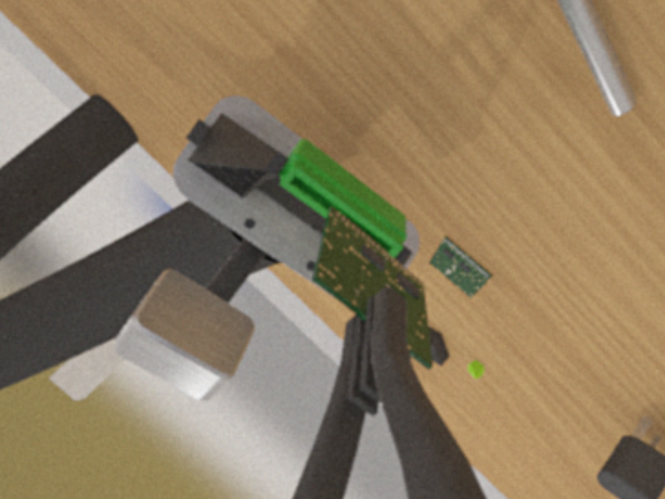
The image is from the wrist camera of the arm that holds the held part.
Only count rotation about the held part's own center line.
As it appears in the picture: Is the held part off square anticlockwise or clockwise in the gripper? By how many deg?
0 degrees
